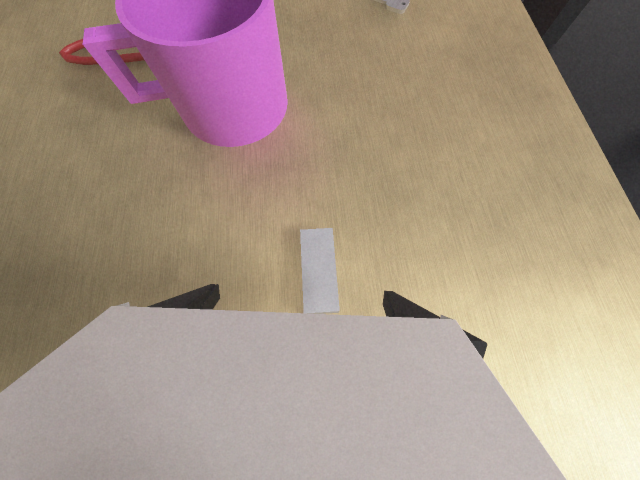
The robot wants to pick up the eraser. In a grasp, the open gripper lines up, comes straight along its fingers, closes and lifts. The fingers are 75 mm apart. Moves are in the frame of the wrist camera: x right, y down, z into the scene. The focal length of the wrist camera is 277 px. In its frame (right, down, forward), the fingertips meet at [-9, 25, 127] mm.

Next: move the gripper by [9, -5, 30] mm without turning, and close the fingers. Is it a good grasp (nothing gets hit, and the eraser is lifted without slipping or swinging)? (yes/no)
no
